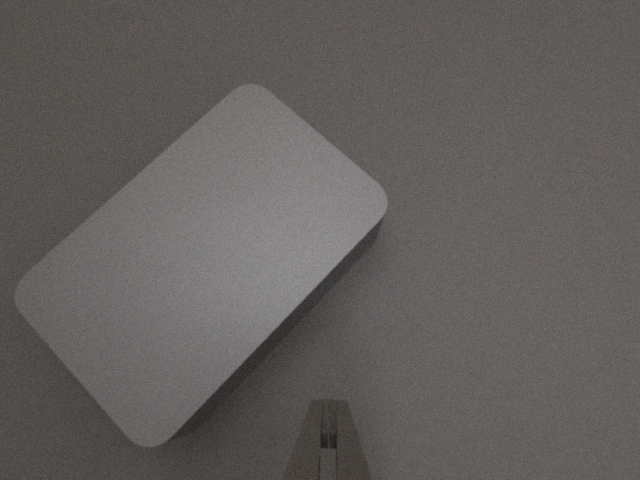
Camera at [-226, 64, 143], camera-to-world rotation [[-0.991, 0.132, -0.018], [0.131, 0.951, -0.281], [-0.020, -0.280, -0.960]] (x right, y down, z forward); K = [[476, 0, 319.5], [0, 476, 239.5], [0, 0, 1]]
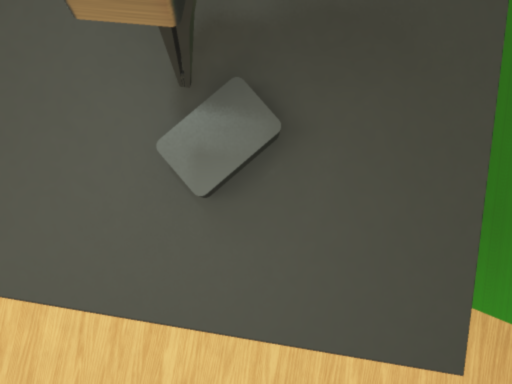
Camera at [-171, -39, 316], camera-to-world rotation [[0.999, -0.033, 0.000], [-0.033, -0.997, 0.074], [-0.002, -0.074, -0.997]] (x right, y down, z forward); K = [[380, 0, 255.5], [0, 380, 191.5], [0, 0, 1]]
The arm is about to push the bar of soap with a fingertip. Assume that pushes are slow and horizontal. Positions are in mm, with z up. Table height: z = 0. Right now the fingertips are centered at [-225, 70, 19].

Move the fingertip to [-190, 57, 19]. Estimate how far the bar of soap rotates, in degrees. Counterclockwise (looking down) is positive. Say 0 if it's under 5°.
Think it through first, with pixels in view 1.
The push goes from [329, 406] to [186, 370].
In view 1, it goes mostly left.
The center of mass is at [216, 258]. Projected to the push's height, it's at [211, 252].
The push's line passes below the center of mass.
Pushing left, below the center of mass, turns it clockwise.
Answer: -15

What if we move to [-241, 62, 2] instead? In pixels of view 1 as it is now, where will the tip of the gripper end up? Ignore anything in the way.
[380, 363]

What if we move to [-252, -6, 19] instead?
[385, 119]
